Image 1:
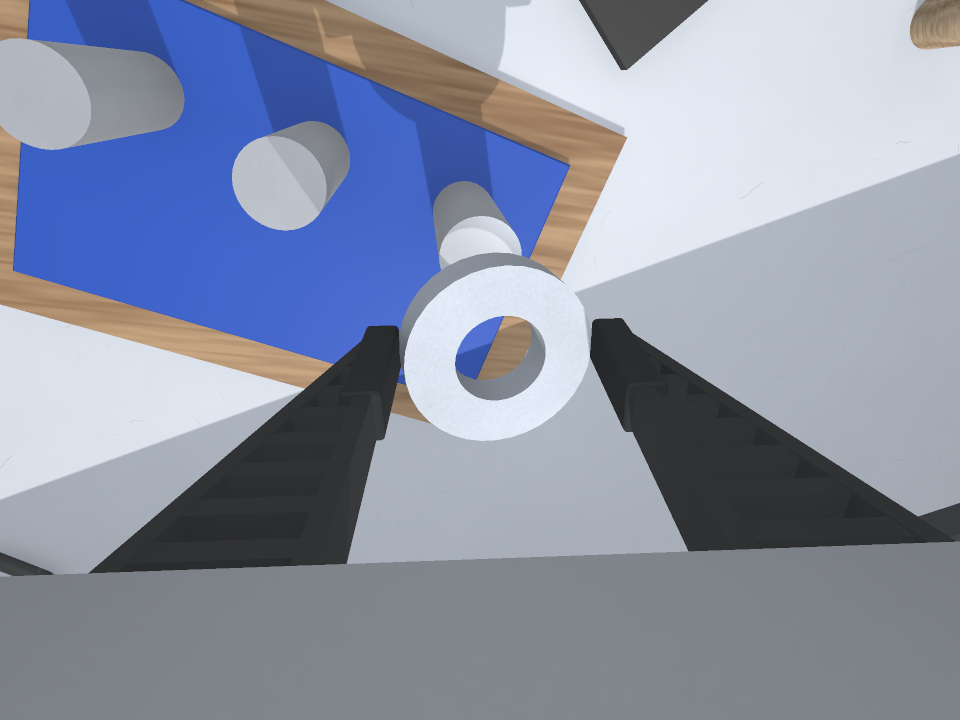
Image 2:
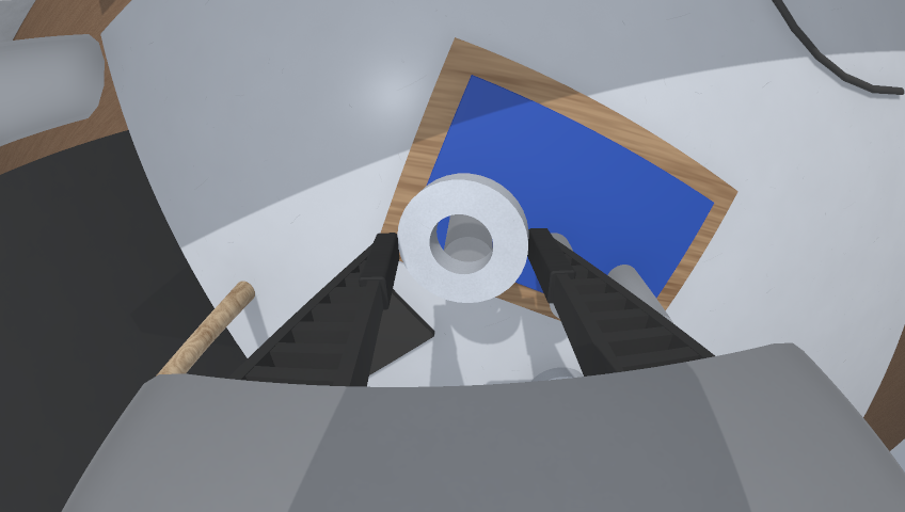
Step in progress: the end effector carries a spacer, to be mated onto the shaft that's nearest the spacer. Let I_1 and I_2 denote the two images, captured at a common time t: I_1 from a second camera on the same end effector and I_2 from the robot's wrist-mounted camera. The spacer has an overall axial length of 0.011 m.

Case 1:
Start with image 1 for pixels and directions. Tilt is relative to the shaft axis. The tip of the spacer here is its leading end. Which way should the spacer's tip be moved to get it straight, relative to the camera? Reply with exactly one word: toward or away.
away
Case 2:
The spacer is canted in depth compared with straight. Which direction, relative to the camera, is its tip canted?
Toward the camera
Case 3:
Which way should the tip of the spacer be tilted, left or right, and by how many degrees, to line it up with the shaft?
Right, 8 degrees
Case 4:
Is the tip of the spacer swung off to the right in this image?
No.
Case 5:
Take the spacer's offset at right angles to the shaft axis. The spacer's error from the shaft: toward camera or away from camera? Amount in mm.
Away from camera, 17.1 mm.
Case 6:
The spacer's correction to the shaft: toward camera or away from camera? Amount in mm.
Toward camera, 17.1 mm.
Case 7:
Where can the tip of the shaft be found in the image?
(480, 257)
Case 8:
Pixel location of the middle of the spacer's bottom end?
(489, 341)
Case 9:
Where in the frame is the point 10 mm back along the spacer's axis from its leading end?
(500, 358)
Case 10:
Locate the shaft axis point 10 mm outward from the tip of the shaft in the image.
(485, 269)
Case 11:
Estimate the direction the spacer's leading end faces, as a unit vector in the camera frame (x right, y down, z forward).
[-0.25, -0.44, 0.86]
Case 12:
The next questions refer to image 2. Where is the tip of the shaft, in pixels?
(468, 260)
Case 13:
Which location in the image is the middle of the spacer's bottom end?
(466, 234)
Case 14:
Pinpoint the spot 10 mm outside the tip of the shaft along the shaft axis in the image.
(467, 271)
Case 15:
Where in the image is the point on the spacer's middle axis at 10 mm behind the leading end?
(461, 244)
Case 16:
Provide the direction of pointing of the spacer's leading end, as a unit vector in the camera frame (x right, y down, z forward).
[0.20, -0.41, 0.89]
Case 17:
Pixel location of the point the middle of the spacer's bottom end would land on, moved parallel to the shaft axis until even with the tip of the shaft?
(466, 221)
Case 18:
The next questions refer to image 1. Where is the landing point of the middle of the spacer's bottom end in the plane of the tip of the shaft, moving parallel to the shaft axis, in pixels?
(483, 320)
